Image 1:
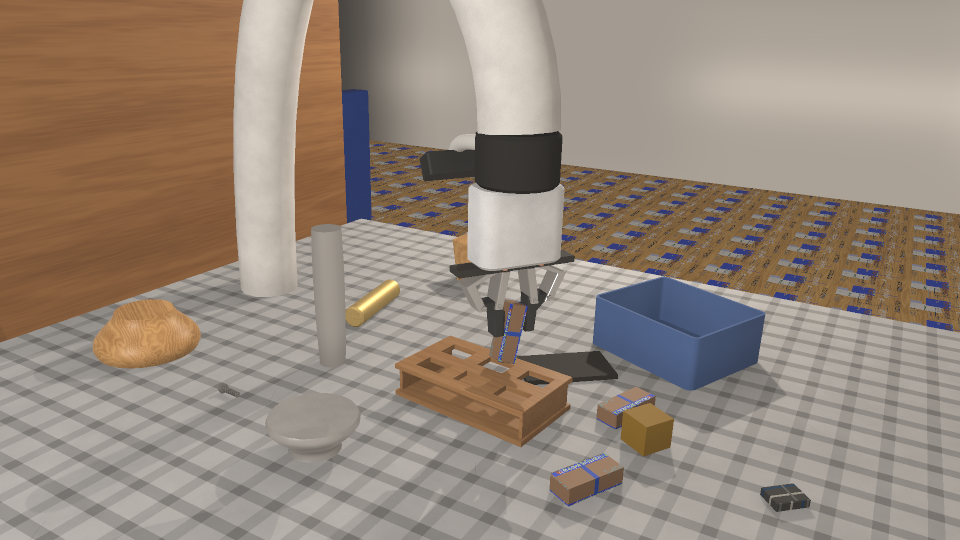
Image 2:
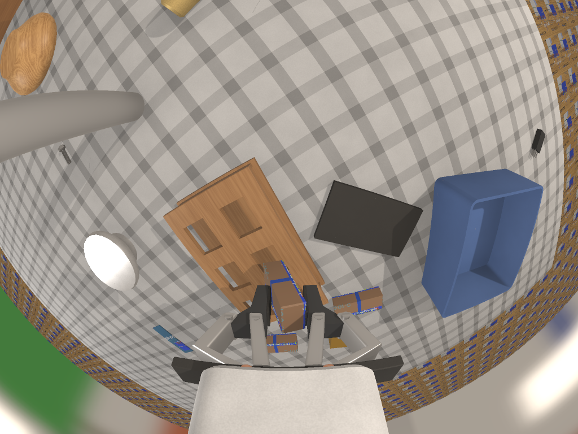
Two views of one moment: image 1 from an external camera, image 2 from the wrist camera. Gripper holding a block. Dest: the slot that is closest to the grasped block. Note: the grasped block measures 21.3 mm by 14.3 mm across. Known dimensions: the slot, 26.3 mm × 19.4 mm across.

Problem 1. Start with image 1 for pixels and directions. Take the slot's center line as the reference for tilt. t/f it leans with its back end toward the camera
false
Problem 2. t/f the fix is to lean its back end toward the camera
true
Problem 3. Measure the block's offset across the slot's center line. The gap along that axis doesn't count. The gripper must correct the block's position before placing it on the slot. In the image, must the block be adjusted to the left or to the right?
To the left
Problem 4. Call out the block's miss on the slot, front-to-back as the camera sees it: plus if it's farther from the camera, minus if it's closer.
-3.4 mm
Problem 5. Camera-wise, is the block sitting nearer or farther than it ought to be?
nearer
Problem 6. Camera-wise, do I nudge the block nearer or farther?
farther
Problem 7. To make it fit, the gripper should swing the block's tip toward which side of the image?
Right
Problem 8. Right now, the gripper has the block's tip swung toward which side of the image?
Left
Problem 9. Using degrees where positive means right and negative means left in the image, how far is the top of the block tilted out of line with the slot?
10°
